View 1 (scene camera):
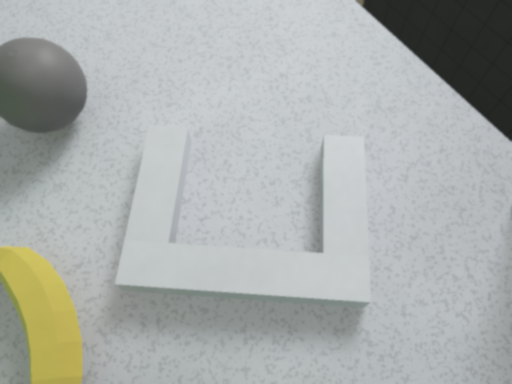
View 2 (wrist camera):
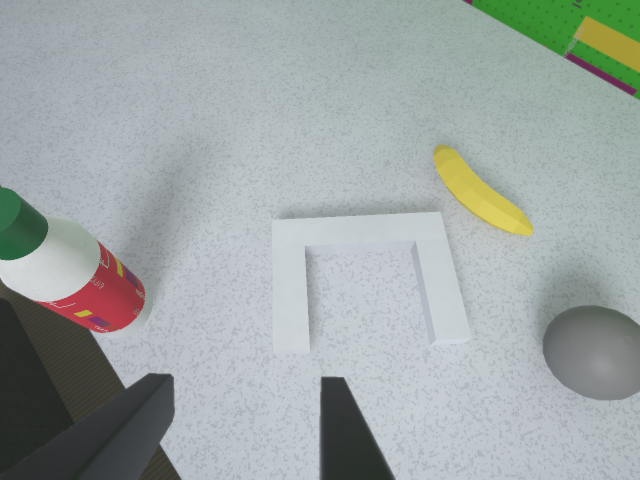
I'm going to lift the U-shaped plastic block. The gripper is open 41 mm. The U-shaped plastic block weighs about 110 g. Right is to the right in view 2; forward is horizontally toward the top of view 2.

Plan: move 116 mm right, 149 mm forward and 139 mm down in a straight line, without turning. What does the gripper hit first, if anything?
Nothing
